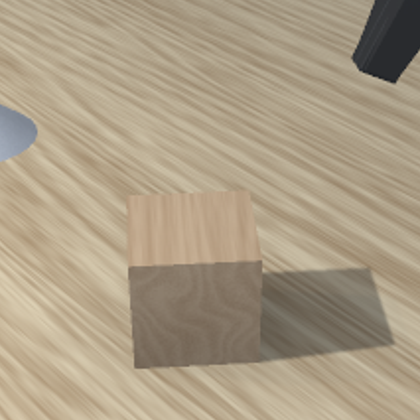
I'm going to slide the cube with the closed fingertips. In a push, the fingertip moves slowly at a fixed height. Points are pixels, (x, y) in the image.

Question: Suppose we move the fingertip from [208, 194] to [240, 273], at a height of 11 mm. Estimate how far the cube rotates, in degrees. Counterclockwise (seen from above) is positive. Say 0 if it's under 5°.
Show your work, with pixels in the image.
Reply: In the image, it goes mostly down.
The center of mass is at [192, 278]. Projected to the push's height, it's at [192, 300].
The push's line passes right of the center of mass.
Pushing down, right of the center of mass, turns it clockwise.
Answer: -24
